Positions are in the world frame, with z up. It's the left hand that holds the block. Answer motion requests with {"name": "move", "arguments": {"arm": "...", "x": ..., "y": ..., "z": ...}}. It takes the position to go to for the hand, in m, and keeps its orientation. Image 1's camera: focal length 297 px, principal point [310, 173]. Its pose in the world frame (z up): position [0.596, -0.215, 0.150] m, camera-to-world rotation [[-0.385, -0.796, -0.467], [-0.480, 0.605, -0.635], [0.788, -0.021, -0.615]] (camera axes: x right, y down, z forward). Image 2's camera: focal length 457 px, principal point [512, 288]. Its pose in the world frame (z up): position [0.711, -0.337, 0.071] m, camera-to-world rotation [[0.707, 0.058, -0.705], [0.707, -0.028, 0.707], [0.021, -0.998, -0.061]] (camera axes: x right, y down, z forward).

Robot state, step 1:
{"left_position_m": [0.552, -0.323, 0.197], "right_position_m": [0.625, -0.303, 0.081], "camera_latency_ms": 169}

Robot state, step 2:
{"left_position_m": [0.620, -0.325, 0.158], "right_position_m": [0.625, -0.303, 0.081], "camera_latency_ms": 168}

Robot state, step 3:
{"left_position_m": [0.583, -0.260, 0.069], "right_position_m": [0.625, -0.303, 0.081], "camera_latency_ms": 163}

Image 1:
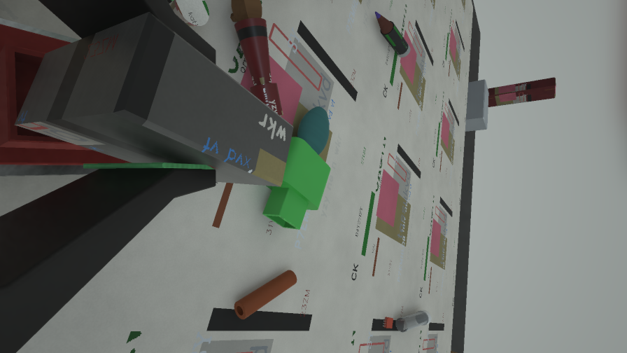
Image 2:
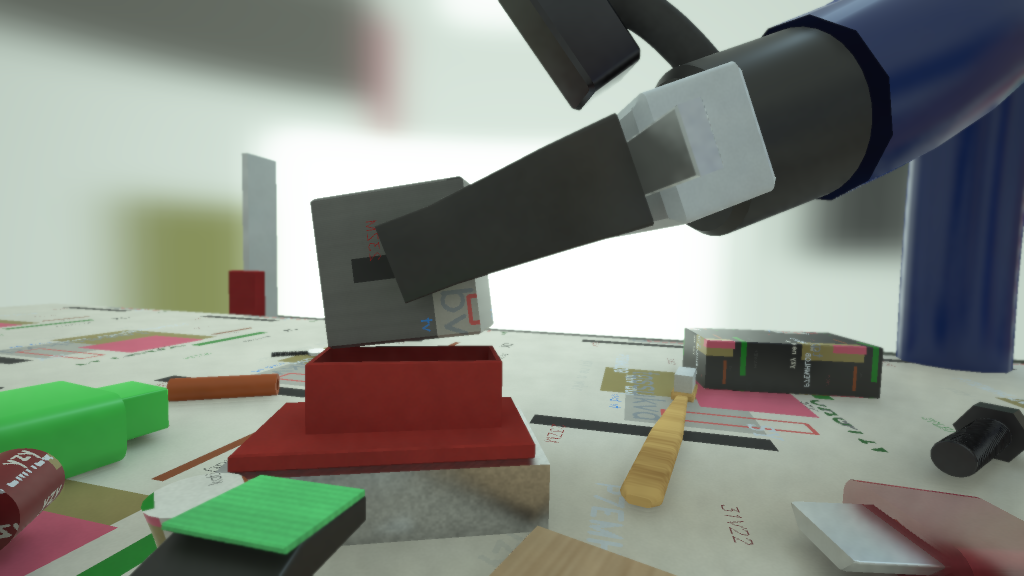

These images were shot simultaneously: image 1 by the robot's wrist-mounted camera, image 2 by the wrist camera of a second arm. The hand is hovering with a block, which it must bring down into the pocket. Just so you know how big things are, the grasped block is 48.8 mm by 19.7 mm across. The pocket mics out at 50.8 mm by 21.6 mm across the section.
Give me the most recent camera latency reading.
163 ms
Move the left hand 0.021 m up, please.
{"name": "move", "arguments": {"arm": "left", "x": 0.583, "y": -0.260, "z": 0.090}}
